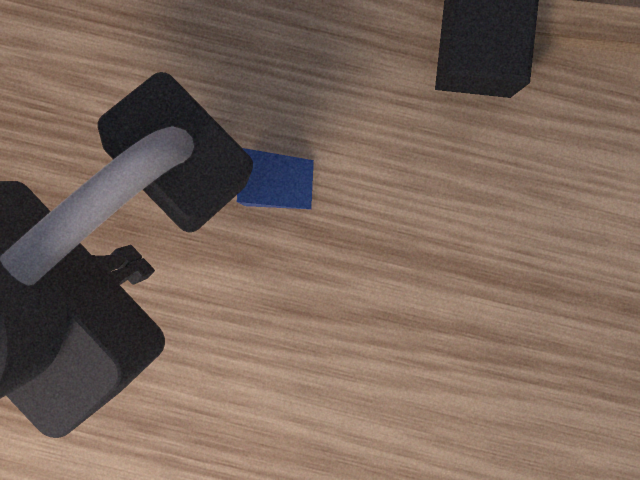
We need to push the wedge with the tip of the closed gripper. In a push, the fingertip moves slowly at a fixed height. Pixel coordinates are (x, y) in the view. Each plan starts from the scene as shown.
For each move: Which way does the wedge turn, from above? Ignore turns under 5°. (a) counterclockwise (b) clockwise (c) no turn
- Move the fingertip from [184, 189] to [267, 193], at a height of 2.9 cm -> a
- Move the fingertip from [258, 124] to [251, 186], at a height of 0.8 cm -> a
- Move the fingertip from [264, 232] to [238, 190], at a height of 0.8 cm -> b
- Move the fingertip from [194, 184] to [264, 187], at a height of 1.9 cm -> a
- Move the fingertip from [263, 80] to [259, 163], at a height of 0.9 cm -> a
